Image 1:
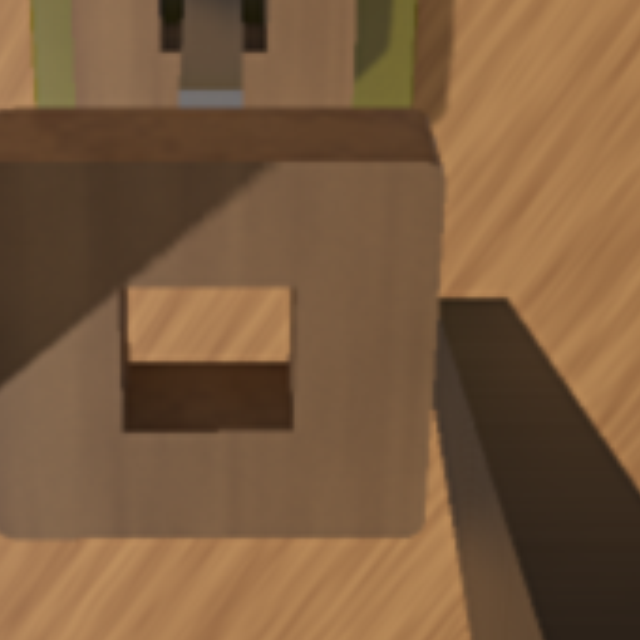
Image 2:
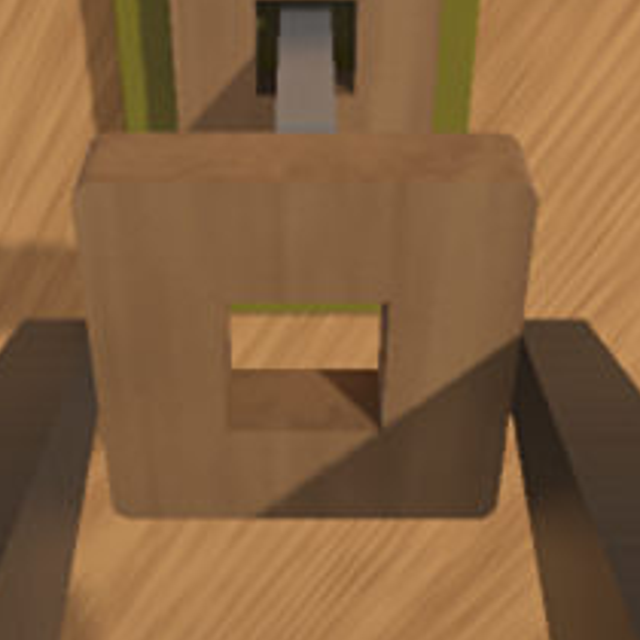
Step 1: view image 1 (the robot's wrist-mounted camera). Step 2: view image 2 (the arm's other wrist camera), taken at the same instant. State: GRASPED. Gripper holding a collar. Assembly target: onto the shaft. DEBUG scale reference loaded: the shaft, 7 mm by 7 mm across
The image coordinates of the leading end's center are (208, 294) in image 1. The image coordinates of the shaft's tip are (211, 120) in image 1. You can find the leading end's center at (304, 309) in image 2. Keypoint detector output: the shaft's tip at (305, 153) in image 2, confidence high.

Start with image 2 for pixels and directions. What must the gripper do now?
It's lined up and straight, so push it straight on.
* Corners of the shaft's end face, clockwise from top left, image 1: (178, 91), (243, 91), (243, 148), (179, 148)
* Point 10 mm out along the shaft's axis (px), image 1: (210, 167)
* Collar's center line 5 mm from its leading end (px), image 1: (208, 330)
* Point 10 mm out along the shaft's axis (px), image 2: (305, 195)
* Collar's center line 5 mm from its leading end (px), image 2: (304, 341)
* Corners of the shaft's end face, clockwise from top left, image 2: (275, 126), (336, 126), (335, 179), (276, 179)
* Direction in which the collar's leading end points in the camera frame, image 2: [0.00, -0.58, 0.82]
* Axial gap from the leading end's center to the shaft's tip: 31.6 mm
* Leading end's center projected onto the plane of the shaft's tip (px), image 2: (304, 153)
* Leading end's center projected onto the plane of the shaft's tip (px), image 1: (212, 120)

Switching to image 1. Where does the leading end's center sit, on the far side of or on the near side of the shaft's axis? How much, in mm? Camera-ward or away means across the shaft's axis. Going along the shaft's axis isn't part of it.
0.0 mm
